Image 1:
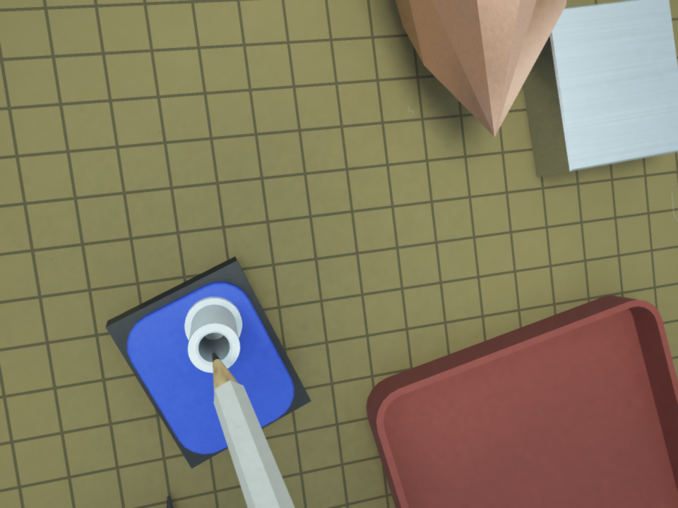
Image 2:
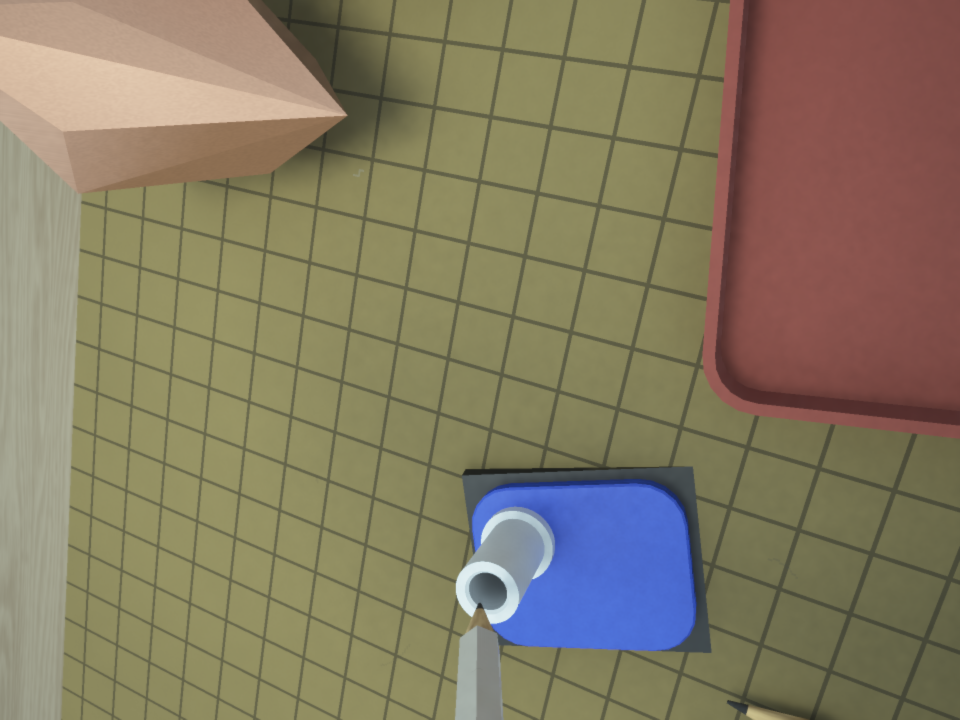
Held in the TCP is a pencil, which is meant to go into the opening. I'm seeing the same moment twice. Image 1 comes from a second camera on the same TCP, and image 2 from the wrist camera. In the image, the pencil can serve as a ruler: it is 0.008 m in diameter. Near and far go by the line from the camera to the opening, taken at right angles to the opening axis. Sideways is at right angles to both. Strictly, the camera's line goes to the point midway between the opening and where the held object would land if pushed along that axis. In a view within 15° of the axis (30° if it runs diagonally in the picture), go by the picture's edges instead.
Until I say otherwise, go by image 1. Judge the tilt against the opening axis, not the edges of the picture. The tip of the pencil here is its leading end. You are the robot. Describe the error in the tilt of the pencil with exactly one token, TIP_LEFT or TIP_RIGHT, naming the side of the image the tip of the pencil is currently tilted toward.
TIP_LEFT

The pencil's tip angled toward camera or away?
toward
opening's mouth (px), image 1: (214, 348)
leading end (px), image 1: (213, 353)
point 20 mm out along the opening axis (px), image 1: (214, 372)
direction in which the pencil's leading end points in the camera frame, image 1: [-0.39, -0.37, 0.84]
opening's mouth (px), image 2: (486, 592)
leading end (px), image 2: (479, 604)
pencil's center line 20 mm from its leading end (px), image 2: (479, 649)
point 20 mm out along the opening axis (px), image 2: (456, 641)
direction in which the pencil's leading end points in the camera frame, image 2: [0.00, -0.09, 1.00]
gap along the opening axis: 5.0 mm
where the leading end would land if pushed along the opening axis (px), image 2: (486, 593)
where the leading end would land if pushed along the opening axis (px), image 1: (213, 348)

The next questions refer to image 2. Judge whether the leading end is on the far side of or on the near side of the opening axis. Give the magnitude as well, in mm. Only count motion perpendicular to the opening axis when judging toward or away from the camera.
0.2 mm to the far side

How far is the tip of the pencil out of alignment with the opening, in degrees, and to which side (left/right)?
12.5 degrees, left
